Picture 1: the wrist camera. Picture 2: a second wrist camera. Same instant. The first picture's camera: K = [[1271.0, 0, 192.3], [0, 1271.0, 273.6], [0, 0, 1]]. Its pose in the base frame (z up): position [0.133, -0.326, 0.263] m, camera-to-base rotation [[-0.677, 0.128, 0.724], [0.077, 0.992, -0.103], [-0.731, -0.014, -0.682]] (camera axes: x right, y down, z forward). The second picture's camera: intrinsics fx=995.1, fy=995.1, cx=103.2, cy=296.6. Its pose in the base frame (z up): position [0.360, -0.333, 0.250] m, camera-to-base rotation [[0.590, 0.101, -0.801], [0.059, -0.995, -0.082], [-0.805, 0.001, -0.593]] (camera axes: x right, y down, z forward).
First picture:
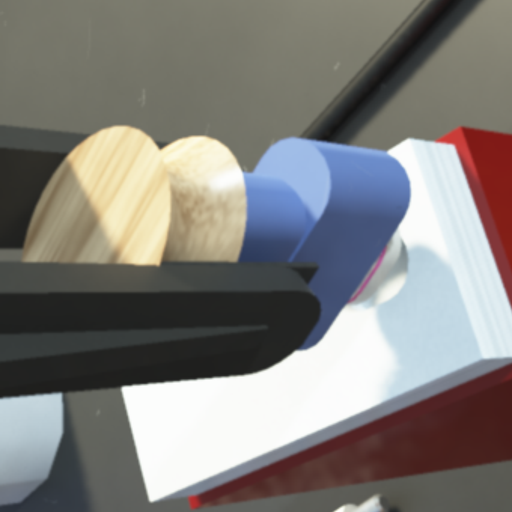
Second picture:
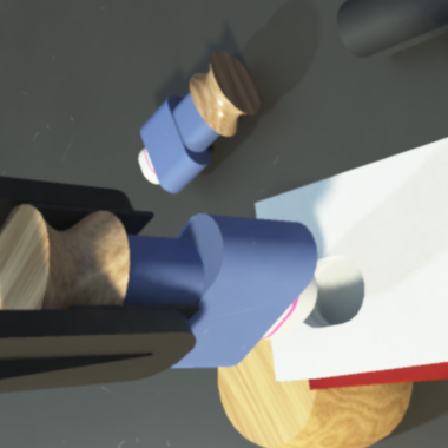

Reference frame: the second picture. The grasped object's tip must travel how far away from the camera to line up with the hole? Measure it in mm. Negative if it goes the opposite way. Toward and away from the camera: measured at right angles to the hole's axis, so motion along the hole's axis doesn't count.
-3.8

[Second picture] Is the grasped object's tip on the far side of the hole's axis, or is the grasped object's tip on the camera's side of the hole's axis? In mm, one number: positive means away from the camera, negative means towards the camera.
+3.8
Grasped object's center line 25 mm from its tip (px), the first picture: [247, 250]
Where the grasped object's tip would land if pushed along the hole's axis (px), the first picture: [384, 255]
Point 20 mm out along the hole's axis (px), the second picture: [240, 292]
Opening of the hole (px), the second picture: [327, 292]

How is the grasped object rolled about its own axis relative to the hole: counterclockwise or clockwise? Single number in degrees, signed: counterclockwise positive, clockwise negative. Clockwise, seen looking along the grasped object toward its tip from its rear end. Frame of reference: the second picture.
+29

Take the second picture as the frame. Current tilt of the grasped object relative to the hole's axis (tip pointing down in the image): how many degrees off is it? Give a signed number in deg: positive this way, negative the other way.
+2

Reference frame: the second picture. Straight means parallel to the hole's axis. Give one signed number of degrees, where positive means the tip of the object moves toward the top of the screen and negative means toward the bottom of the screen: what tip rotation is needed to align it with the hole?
2
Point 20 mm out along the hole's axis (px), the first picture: [267, 265]
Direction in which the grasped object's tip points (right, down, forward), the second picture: [0.86, 0.03, 0.51]

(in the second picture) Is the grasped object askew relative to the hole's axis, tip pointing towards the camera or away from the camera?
Towards

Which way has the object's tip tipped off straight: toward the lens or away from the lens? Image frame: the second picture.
Toward the lens, by 6°.
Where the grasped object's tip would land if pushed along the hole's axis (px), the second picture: [309, 298]

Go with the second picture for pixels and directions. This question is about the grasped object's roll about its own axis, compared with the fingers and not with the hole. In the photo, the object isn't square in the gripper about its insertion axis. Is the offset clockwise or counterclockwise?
Counterclockwise

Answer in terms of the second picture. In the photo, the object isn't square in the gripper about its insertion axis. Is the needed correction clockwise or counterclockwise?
Clockwise
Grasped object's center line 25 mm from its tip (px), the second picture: [165, 293]
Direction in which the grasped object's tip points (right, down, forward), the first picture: [0.66, 0.01, 0.75]
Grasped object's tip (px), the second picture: [288, 298]
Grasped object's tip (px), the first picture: [360, 254]
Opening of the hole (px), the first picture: [364, 267]
